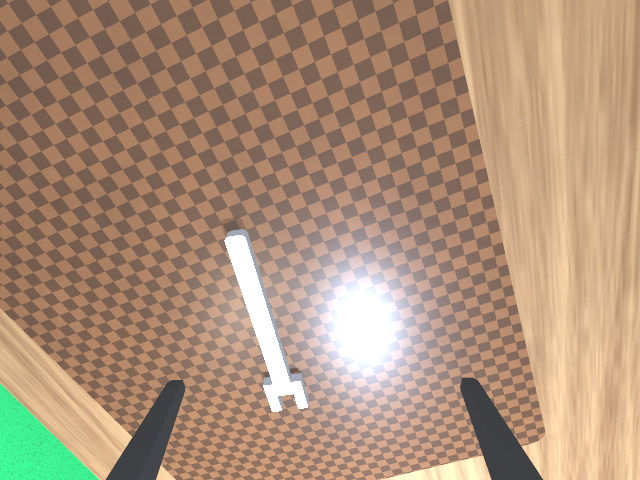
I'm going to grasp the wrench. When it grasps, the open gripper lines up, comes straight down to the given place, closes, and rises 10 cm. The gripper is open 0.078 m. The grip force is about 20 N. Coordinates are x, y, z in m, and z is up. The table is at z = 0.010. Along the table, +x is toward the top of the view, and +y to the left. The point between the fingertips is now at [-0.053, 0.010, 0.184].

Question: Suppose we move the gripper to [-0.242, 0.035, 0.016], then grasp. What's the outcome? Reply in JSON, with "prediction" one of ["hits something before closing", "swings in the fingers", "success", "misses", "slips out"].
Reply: {"prediction": "success"}

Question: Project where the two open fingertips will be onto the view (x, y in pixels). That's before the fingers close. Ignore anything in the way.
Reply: [249, 381] and [336, 380]
